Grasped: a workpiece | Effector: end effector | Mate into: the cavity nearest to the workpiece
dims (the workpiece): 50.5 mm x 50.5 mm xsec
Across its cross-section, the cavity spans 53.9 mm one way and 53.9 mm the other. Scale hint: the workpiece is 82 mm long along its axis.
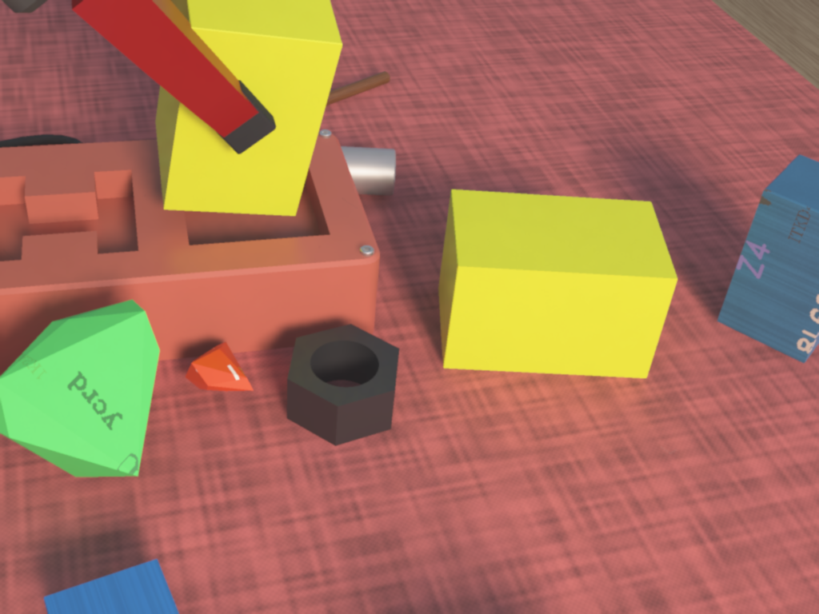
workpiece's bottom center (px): x=224, y=168
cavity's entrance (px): x=251, y=200
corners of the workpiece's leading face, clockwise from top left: x=155, y=122, x=278, y=131, x=295, y=216, x=163, y=209
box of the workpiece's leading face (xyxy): [155, 122, 295, 216]
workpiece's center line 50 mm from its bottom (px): x=244, y=66
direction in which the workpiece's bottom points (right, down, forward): [-0.27, 0.65, 0.71]
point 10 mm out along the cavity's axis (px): x=251, y=179
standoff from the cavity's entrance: 10 mm
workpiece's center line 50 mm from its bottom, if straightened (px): x=220, y=52
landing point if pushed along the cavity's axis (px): x=224, y=190

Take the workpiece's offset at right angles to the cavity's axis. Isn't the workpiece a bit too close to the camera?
No

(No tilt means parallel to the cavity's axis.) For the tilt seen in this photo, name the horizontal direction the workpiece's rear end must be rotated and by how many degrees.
Left, 10°

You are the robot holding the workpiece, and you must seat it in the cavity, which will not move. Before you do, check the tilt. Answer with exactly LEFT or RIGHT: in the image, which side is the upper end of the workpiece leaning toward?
RIGHT

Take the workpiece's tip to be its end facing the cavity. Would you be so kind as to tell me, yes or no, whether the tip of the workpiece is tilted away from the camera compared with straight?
Yes

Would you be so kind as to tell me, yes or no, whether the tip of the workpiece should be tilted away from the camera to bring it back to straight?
No

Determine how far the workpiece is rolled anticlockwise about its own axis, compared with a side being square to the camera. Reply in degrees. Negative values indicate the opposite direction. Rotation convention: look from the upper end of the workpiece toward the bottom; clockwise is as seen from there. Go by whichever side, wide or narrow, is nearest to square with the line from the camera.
13
